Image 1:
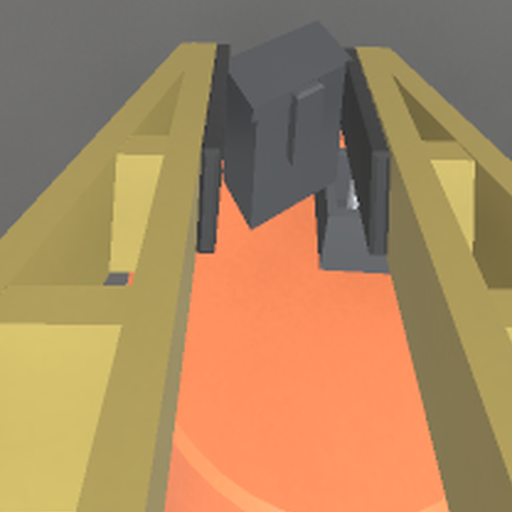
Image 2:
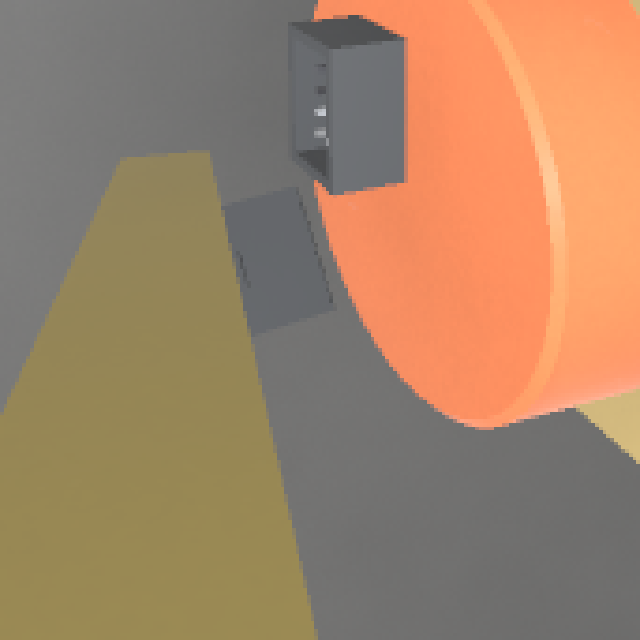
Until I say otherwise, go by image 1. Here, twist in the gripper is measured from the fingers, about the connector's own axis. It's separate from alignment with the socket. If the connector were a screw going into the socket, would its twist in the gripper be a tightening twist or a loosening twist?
It would be a loosening twist of 31 degrees.
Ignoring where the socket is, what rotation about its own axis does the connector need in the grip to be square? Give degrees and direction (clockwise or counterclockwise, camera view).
31° clockwise
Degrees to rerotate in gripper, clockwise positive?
+31°
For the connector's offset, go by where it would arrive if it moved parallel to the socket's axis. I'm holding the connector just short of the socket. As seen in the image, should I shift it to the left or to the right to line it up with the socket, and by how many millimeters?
To the right, 13.6 mm
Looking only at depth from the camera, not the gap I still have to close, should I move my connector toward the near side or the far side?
Toward the far side.
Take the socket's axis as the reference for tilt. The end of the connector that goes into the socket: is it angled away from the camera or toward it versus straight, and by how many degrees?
Away from the camera, 4°
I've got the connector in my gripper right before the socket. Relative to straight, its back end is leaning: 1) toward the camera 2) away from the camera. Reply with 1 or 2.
1
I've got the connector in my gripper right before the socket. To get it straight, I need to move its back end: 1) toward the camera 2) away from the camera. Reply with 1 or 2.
2
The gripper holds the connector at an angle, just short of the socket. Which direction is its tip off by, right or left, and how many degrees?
Right, 3 degrees
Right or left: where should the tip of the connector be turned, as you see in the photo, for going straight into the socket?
left
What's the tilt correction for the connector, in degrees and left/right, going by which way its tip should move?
3° left
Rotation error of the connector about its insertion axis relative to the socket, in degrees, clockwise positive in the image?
-31
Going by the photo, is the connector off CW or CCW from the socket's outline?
It's off 31° CCW.
